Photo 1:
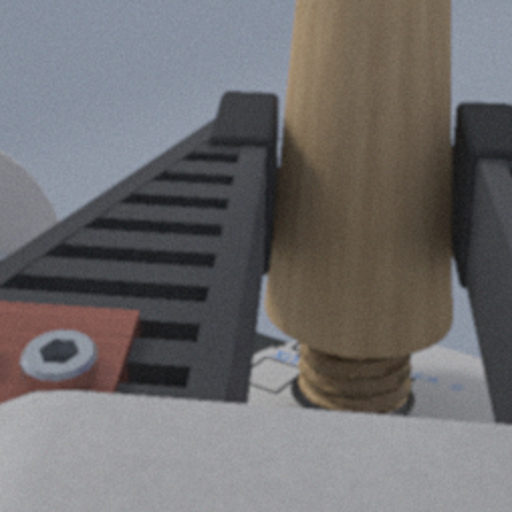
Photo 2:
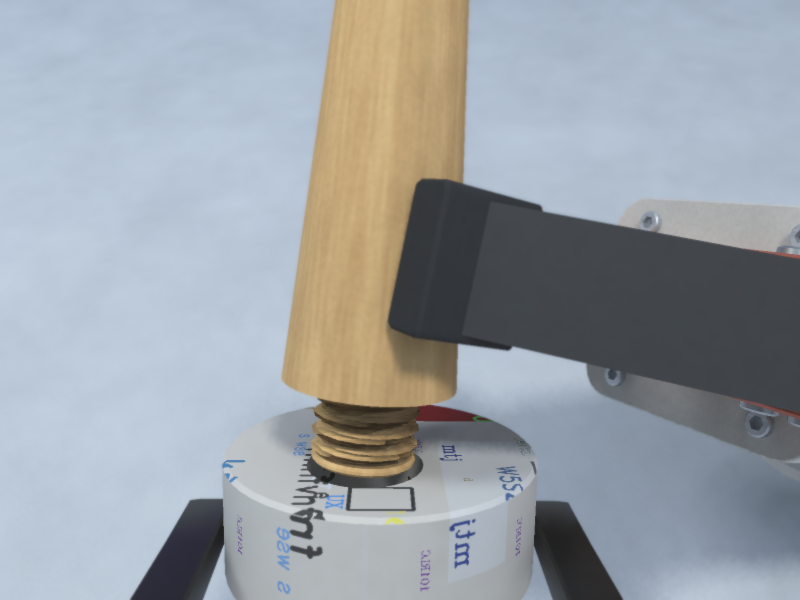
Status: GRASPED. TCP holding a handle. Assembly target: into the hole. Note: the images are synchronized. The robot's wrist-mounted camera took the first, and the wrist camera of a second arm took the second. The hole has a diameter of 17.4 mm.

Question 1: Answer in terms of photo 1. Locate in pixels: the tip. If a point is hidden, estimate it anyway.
(353, 386)

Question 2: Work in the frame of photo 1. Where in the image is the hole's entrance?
(352, 392)

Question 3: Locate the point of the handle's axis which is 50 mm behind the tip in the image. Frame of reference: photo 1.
(370, 38)

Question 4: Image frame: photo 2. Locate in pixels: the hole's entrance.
(365, 463)

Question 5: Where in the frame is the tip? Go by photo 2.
(362, 459)

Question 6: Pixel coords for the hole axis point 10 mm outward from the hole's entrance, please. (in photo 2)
(365, 399)

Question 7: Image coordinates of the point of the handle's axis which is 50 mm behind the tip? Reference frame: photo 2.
(392, 117)

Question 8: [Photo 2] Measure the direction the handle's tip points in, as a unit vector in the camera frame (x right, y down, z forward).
[-0.09, 0.99, 0.14]

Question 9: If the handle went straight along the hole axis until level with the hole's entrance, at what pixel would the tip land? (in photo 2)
(362, 463)

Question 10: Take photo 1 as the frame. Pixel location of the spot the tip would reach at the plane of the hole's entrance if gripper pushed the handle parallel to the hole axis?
(353, 391)

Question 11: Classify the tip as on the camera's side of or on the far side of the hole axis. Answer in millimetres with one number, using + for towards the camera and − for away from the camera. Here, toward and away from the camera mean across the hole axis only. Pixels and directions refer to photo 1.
0

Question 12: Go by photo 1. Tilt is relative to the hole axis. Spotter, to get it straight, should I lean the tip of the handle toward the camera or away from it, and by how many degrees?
Toward the camera, 5°

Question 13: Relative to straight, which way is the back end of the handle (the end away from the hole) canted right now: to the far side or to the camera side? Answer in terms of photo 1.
Camera side
